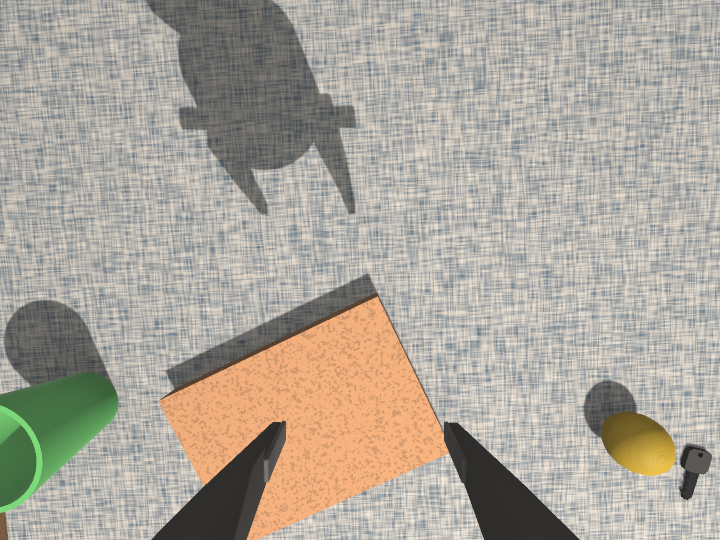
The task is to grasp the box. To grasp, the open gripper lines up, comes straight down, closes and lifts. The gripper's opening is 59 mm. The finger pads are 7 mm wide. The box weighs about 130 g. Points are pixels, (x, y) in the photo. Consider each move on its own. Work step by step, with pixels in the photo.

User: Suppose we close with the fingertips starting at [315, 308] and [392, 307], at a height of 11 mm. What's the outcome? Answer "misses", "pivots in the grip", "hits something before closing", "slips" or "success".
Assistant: Way in: clear.
The fingers overlap it by 11 mm from their tips.
They meet a corner or a slope.
That's too steep for friction to hold.
Answer: slips

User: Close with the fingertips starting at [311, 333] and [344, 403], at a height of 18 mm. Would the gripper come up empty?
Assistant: Way in: a finger hits the box at [349, 404].
Answer: Yes
